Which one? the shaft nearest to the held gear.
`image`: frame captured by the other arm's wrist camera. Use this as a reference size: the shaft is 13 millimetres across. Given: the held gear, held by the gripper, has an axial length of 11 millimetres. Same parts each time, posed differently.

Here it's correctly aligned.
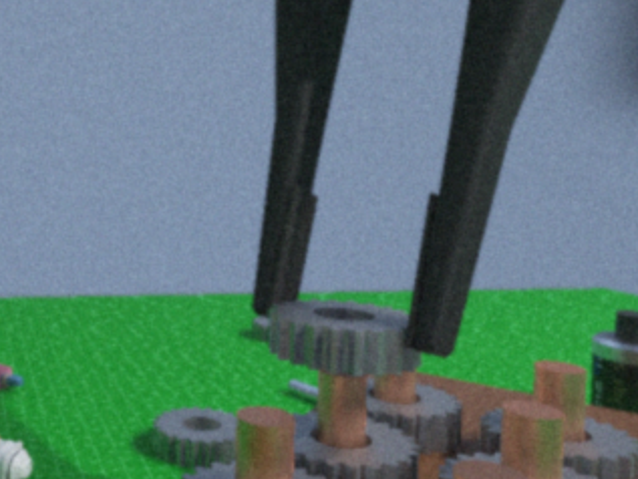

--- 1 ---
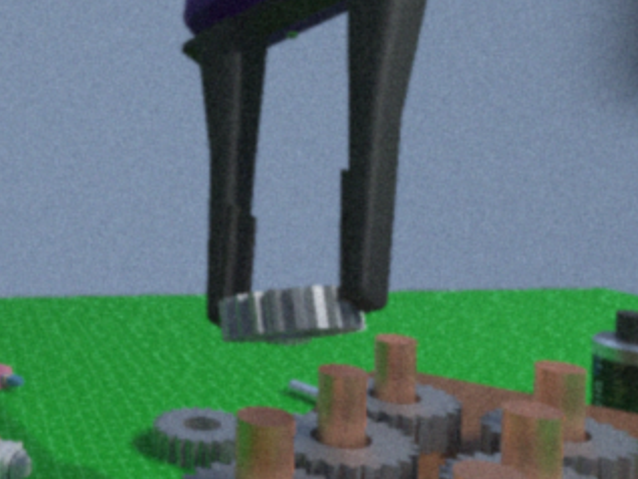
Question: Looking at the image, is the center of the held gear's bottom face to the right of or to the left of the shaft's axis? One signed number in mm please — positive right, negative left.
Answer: -13.8

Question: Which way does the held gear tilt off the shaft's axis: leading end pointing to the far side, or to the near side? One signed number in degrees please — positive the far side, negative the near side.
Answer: -17.2

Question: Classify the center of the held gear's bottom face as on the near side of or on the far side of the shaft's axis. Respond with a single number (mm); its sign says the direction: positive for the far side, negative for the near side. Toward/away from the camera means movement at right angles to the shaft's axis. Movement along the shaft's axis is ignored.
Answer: 6.1
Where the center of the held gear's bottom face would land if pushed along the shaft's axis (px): [292, 359]

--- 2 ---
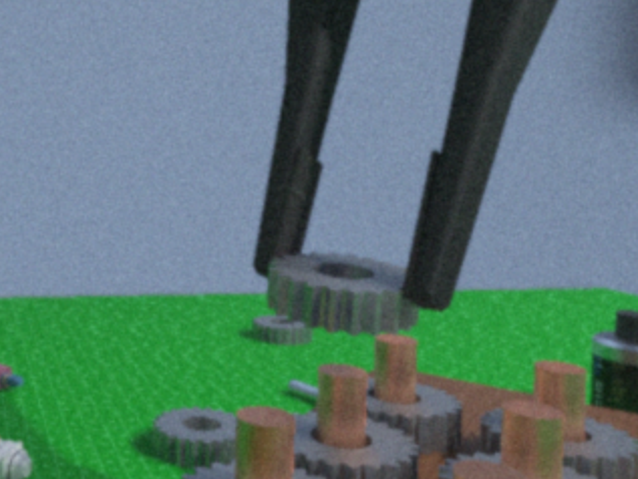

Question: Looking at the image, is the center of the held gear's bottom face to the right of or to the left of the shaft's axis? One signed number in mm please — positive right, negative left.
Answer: -1.0

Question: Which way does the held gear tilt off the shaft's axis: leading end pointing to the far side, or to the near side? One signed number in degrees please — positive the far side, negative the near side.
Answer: 6.4

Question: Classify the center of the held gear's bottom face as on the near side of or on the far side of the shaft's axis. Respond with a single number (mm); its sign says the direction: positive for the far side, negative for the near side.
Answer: 1.6
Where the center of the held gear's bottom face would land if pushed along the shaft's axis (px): [338, 368]

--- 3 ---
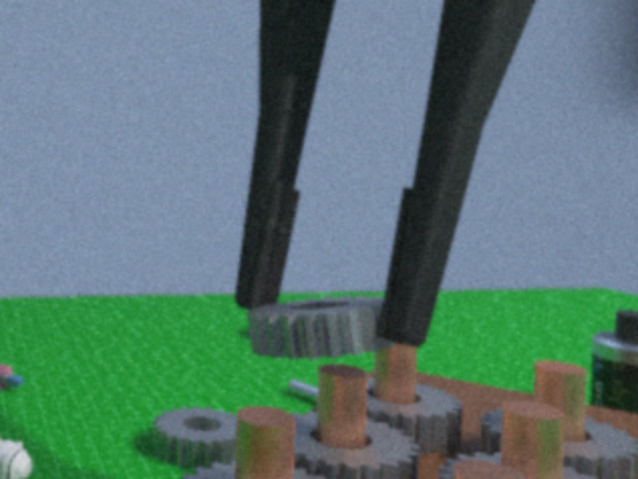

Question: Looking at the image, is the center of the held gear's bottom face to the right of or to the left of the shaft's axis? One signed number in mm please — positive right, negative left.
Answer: -5.1

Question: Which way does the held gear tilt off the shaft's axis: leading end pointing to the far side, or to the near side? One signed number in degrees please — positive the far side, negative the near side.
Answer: -4.3

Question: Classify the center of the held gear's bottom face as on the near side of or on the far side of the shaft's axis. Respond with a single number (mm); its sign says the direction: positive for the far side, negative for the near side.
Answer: 3.0
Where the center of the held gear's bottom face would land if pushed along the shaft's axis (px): [323, 365]

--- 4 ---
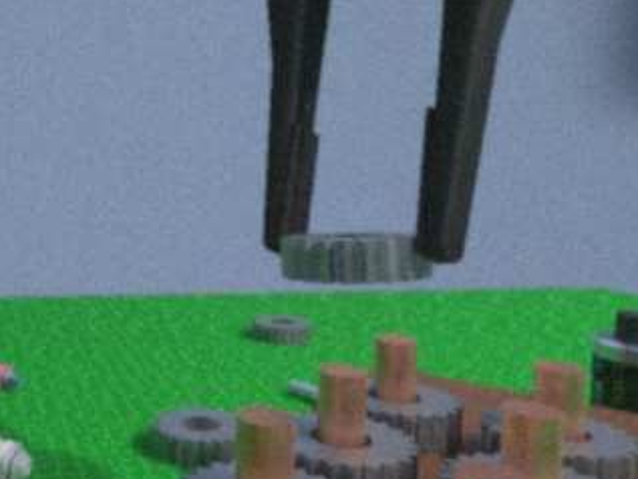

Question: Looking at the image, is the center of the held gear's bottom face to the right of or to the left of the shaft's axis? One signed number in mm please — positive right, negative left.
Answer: 2.8

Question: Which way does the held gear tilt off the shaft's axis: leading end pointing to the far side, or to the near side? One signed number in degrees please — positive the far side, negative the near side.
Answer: -2.4

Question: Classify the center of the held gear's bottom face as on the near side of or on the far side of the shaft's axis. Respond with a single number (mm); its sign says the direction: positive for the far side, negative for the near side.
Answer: 4.4
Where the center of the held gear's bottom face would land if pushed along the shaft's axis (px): [352, 367]

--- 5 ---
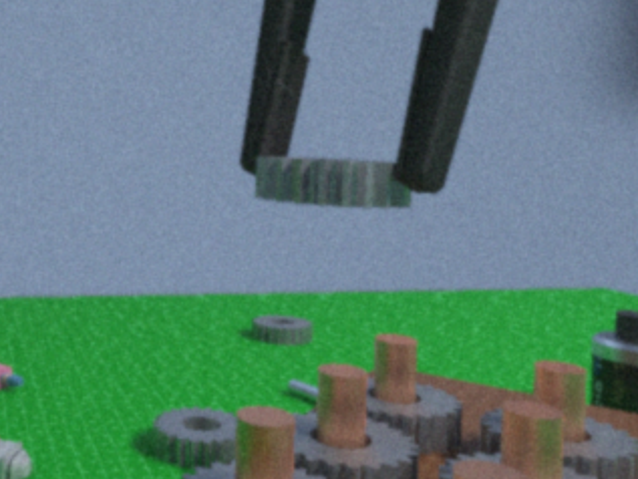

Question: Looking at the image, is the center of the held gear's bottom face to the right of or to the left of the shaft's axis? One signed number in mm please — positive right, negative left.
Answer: -4.1

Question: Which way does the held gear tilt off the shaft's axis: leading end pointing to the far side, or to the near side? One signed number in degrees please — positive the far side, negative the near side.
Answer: 0.6

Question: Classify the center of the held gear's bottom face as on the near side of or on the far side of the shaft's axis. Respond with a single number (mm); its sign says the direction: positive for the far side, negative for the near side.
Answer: -5.8
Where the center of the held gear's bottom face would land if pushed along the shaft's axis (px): [326, 374]

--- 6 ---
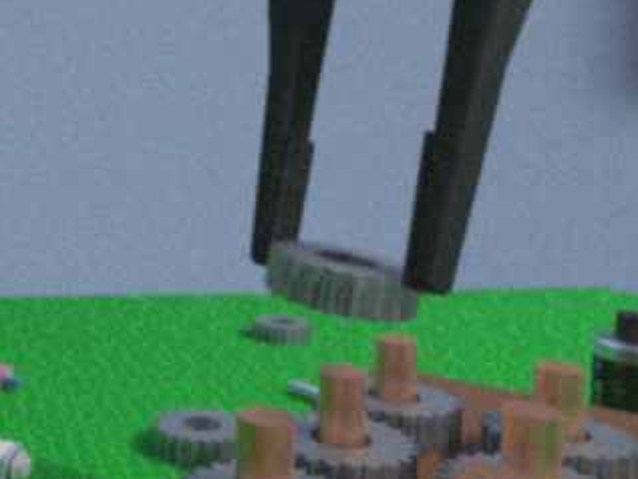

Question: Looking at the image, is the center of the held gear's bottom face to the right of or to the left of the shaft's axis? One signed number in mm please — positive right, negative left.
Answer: -1.5

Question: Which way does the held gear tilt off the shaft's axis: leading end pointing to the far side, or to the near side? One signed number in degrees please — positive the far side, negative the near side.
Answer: 2.9

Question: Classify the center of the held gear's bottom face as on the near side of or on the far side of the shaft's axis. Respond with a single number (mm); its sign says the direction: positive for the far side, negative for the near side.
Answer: -3.0
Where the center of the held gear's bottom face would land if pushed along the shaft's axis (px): [336, 372]
